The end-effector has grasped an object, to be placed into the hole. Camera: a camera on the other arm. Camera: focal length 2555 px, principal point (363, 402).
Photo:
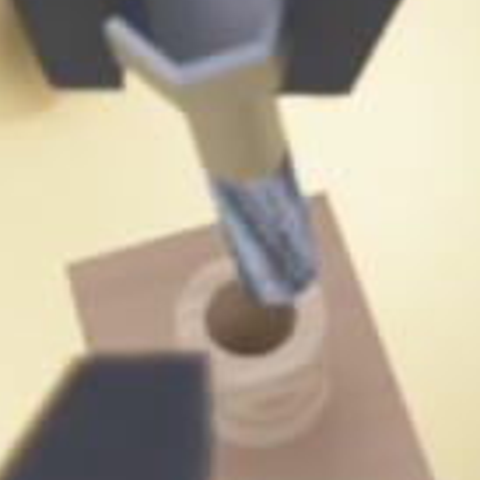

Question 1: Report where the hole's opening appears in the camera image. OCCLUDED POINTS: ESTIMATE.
(250, 316)
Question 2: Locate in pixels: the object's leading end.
(277, 266)
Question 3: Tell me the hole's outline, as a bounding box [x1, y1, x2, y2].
[204, 275, 297, 358]
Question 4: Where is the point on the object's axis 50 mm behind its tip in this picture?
(207, 27)
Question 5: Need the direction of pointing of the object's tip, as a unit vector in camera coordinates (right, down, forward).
[0.07, 0.31, 0.95]
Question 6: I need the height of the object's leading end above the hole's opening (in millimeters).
12 mm
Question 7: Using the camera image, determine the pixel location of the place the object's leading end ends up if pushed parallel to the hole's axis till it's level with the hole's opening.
(284, 325)
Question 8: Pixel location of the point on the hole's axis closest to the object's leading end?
(243, 257)
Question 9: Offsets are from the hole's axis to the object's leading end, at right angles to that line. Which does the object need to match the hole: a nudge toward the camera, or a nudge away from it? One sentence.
It needs a nudge away from the camera.
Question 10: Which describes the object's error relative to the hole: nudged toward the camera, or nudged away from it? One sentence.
It's nudged toward the camera.
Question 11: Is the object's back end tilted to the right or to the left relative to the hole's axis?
left
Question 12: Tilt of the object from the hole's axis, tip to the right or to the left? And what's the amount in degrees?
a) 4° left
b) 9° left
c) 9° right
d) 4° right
d
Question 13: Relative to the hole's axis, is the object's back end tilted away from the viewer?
no
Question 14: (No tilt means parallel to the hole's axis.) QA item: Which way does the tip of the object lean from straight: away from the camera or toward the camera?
The tip leans 8° away from the camera.
